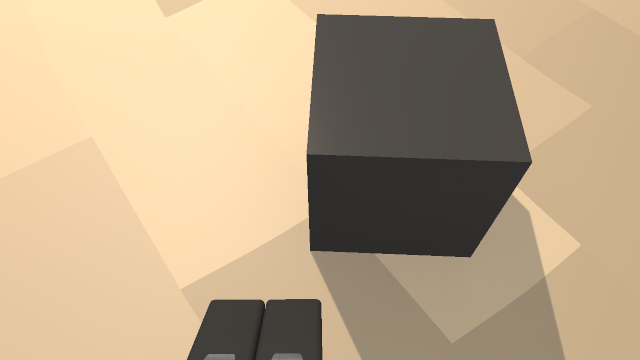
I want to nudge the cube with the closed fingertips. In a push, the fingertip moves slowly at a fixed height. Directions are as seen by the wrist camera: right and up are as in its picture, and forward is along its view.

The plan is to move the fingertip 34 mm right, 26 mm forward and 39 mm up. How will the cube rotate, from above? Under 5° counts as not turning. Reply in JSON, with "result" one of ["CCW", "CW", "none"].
{"result": "none"}
